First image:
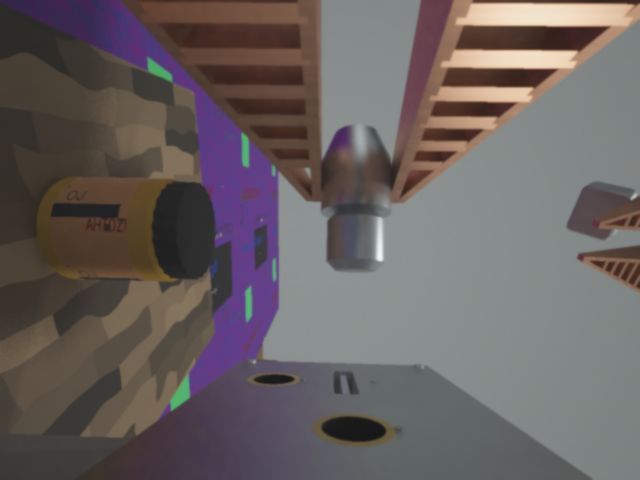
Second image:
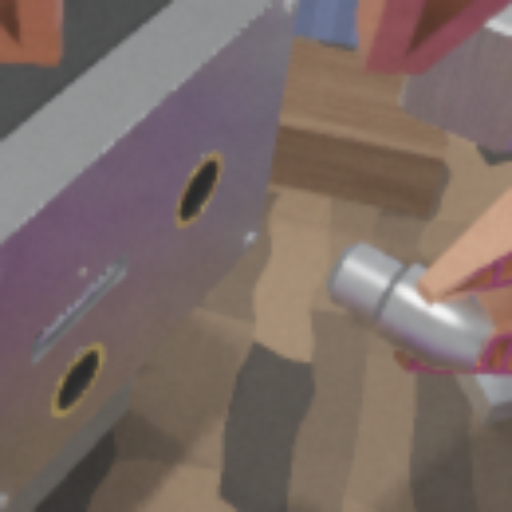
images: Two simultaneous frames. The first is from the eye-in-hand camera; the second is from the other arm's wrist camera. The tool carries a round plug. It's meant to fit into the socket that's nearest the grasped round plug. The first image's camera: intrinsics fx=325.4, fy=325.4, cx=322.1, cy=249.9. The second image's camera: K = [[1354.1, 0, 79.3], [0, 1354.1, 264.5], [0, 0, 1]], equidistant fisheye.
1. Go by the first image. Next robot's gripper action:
It's lined up and straight, so slide it straight in.
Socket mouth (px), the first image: (353, 428)
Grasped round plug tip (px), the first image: (355, 270)
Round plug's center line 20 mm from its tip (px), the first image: (356, 189)
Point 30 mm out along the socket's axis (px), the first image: (354, 291)
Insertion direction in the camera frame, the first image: [-0.03, 0.99, -0.15]
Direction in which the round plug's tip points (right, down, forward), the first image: [-0.02, 0.99, -0.15]
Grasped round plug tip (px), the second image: (339, 267)
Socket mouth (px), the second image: (199, 190)
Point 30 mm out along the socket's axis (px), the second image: (318, 256)
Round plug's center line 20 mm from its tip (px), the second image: (422, 314)
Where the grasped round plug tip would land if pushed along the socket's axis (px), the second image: (199, 190)
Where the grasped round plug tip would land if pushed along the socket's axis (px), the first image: (353, 428)
